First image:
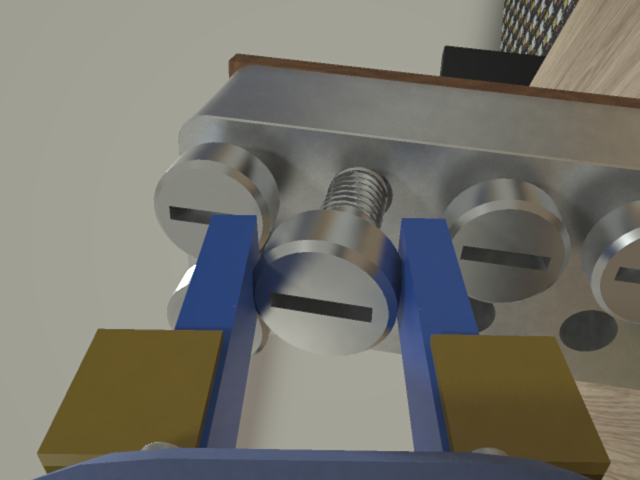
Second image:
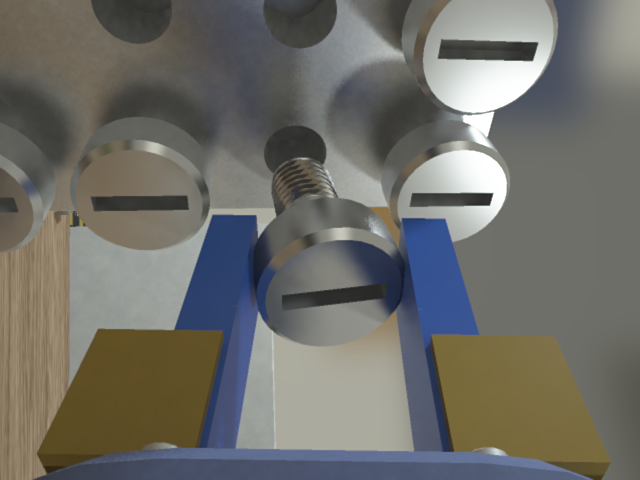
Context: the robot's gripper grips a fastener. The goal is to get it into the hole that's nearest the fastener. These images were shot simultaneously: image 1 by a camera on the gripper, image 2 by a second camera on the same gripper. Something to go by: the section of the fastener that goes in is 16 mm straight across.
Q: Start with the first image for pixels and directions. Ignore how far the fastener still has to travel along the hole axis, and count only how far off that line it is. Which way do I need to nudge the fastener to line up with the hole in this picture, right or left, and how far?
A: Right, 1.2 mm
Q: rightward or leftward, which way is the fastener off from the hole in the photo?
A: leftward
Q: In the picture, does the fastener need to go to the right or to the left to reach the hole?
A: It needs to go to the right.
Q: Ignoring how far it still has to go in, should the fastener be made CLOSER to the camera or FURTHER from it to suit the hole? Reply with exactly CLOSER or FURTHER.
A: FURTHER
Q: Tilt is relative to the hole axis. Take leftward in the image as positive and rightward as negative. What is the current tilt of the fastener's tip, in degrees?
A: -3.5°
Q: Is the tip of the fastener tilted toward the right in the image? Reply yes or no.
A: yes
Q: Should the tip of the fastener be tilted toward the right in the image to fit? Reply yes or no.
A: no
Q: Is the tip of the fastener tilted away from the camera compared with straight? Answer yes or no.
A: no
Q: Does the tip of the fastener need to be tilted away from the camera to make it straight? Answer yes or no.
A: yes
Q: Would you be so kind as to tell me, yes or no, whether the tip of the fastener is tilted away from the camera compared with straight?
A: No
